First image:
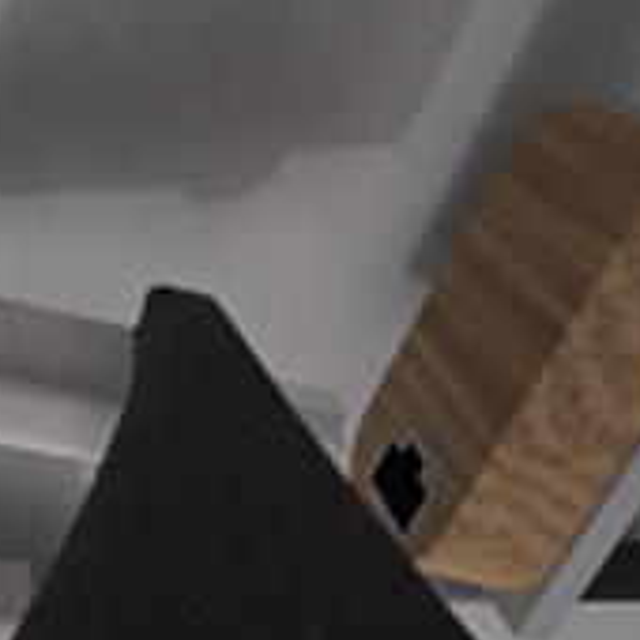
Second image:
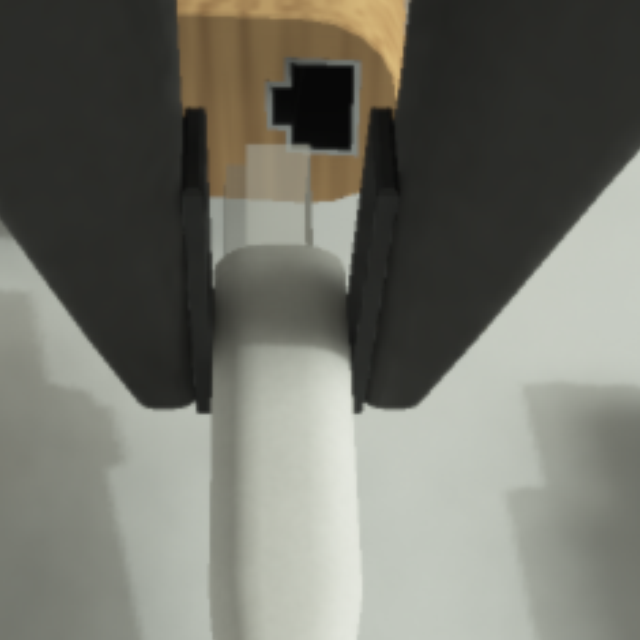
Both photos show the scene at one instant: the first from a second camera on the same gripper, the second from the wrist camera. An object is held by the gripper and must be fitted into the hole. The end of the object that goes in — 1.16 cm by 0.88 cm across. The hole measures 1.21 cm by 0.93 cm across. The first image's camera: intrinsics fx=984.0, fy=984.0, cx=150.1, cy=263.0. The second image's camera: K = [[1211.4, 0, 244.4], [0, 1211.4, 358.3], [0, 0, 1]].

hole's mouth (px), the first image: [398, 485]
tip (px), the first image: [329, 440]
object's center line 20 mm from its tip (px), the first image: [175, 406]
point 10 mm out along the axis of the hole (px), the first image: [331, 469]
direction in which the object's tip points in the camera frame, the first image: [0.97, 0.23, 0.11]
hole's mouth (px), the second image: [322, 108]
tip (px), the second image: [276, 178]
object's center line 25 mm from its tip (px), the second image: [280, 376]
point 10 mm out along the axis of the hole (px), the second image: [314, 165]
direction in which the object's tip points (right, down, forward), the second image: [0.00, -0.85, 0.52]
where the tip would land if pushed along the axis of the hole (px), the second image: [288, 107]
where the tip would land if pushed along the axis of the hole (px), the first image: [411, 461]

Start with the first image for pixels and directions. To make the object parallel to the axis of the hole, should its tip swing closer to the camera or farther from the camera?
farther

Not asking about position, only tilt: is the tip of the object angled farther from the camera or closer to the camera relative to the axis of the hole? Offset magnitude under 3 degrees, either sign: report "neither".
closer

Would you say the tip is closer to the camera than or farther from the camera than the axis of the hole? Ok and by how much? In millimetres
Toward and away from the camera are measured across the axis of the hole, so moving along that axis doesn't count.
1.8 mm closer

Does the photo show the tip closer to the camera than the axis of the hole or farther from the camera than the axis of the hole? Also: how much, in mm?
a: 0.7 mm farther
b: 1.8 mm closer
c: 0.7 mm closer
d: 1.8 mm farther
b

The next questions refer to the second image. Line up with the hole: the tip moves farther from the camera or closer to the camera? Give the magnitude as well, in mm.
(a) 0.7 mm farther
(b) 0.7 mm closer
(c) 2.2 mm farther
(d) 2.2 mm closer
b
